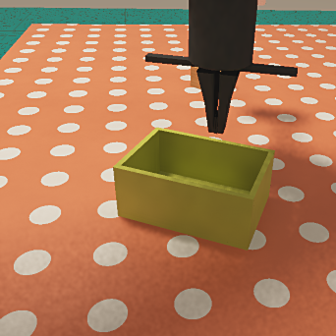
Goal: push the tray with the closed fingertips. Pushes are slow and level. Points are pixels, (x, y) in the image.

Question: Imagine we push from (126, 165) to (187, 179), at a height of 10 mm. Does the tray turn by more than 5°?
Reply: Yes.
